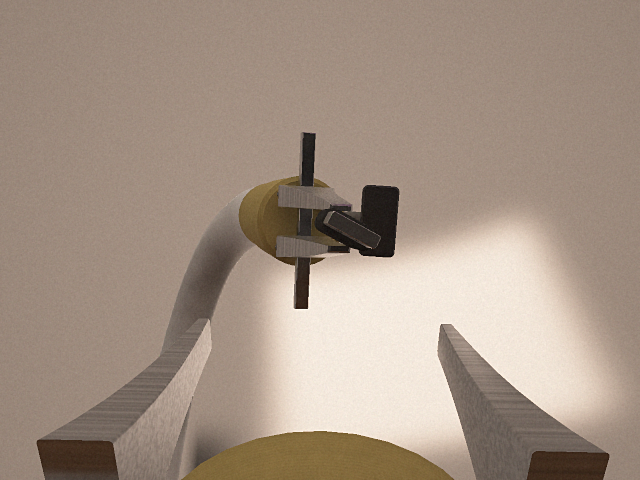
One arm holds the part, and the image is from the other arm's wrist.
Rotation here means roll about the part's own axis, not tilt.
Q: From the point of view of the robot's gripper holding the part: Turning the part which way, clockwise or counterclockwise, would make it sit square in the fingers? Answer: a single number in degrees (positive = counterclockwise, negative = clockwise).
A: -26

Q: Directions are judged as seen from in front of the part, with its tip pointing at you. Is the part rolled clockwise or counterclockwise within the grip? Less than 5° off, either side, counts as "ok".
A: clockwise
